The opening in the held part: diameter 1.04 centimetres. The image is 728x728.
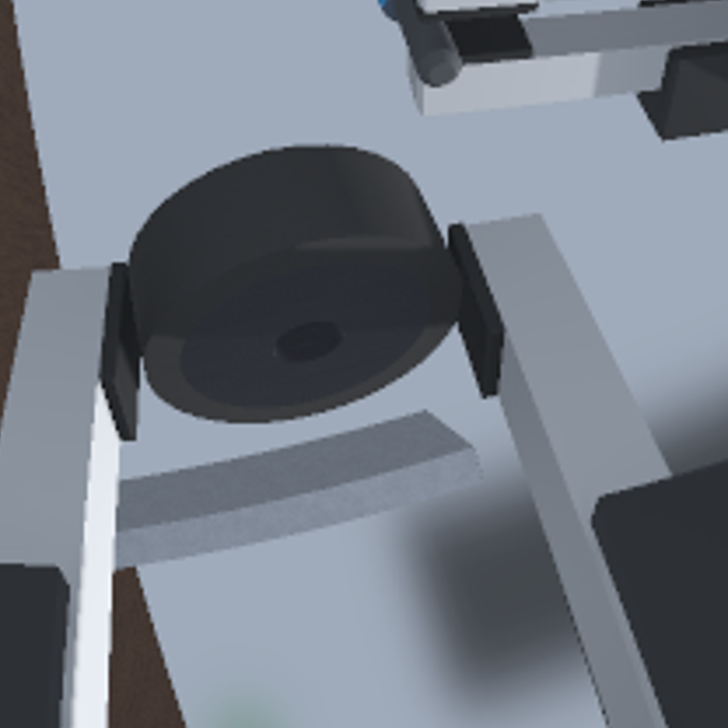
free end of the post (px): [442, 74]
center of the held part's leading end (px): [278, 250]
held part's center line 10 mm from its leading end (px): [295, 301]
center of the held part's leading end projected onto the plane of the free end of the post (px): [263, 120]

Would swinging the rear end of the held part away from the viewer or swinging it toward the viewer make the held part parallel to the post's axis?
toward

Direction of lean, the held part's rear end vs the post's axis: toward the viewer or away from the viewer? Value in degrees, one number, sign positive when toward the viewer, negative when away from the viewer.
-6

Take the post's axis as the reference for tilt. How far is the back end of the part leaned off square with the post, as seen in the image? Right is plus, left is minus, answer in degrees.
7°

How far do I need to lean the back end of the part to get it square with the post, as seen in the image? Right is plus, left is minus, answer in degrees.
-7°

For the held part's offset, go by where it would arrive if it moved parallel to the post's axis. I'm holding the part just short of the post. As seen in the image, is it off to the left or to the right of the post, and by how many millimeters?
To the left, 33.4 mm

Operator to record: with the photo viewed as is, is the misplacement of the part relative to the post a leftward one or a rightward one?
Leftward
